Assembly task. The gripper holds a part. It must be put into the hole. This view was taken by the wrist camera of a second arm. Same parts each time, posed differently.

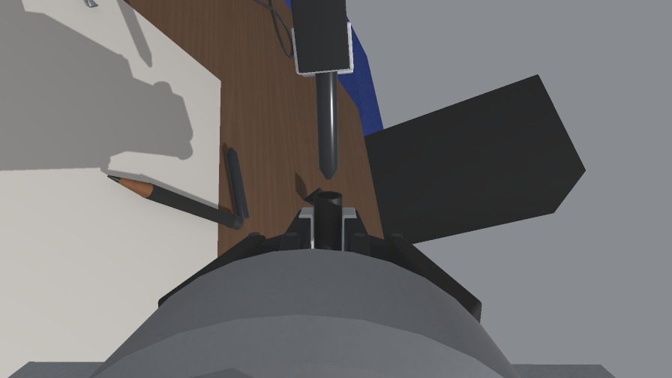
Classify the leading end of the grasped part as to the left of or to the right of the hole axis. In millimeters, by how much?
0.3 mm right

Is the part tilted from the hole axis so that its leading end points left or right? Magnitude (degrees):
1° right
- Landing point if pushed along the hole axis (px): (328, 197)
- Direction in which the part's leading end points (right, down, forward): [0.01, 0.93, 0.36]

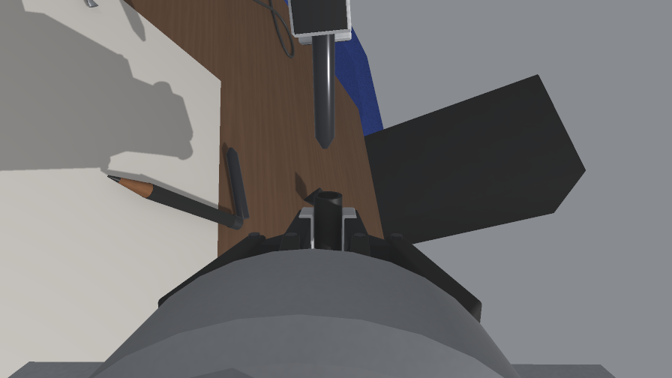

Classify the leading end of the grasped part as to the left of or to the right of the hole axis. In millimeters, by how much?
1.7 mm left

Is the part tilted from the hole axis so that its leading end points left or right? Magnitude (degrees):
1° right
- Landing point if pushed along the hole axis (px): (325, 195)
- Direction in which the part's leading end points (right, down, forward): [0.00, 0.89, 0.45]

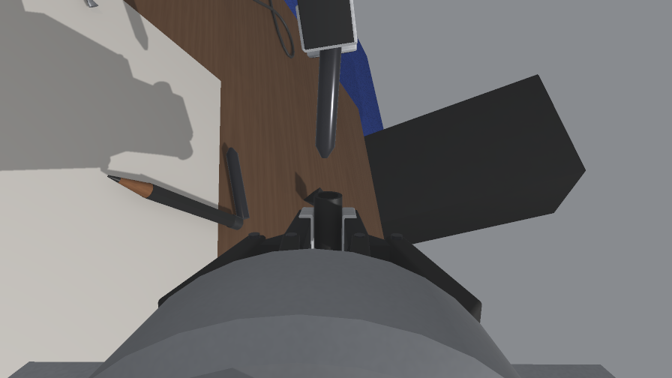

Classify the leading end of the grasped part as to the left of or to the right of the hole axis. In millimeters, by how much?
2.0 mm left

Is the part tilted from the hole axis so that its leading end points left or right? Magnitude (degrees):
3° left
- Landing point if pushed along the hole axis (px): (324, 195)
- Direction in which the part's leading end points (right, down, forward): [-0.07, 0.95, 0.29]

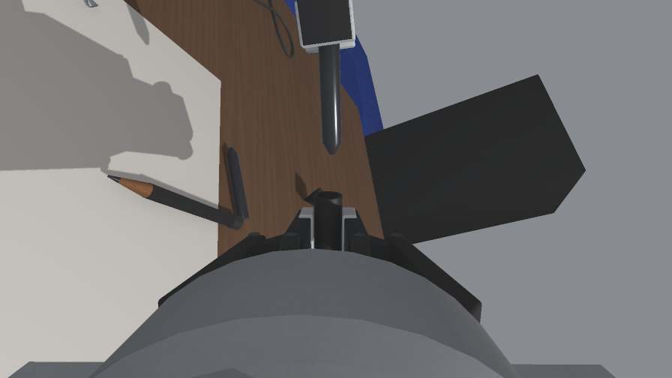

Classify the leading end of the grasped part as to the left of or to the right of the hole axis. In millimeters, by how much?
2.2 mm right

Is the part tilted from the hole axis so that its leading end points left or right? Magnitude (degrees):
2° right
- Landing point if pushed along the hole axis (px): (332, 195)
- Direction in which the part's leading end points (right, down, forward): [0.03, 0.96, 0.28]

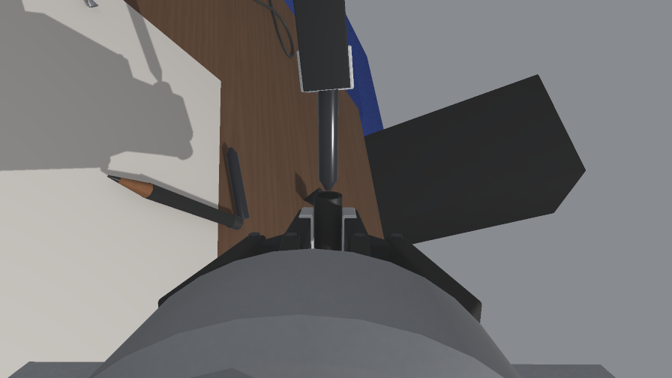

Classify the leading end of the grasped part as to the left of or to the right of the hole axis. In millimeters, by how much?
0.0 mm

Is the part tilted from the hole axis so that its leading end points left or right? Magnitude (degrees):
0°
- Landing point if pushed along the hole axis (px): (328, 195)
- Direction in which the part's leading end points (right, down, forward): [-0.01, 0.96, 0.28]

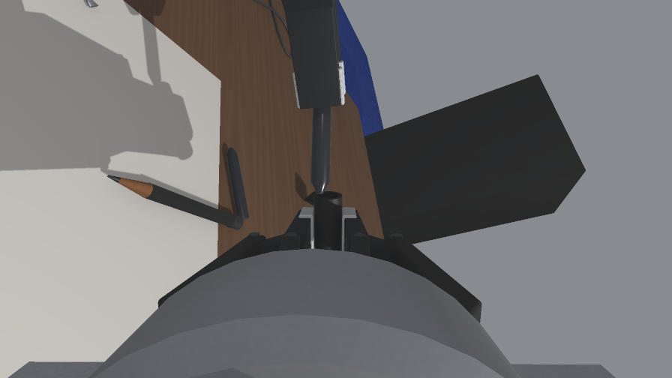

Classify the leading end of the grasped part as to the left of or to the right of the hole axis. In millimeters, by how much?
4.4 mm left

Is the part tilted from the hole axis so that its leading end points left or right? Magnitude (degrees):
1° left
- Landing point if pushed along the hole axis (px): (319, 196)
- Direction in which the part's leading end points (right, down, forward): [-0.02, 0.99, -0.12]

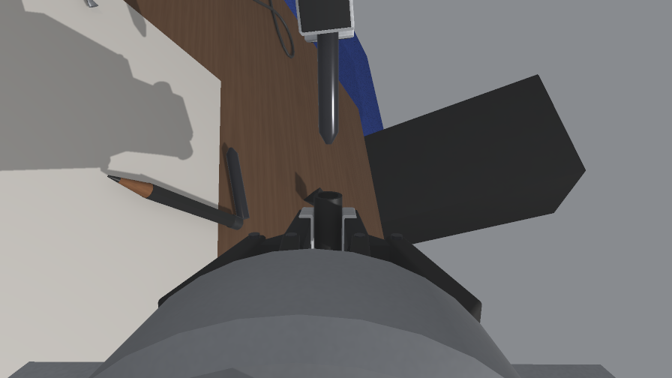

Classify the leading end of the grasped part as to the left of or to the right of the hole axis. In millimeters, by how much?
0.3 mm right

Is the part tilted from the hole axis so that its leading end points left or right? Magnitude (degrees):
1° right
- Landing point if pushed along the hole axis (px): (328, 195)
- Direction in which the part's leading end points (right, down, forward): [0.00, 0.96, 0.28]

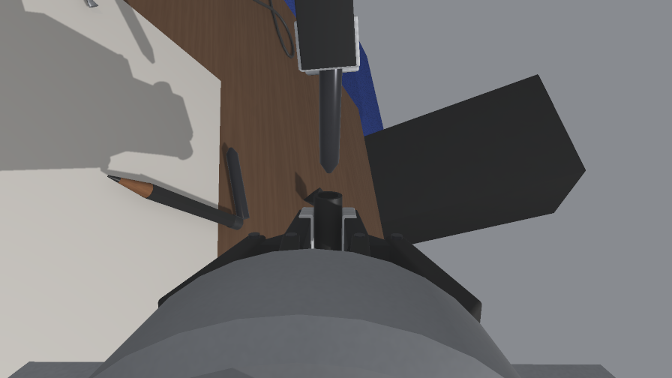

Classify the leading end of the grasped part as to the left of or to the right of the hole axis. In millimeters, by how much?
0.5 mm right

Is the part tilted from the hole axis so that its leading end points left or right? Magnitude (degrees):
1° left
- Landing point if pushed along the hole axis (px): (329, 195)
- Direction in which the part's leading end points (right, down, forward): [-0.03, 0.83, 0.56]
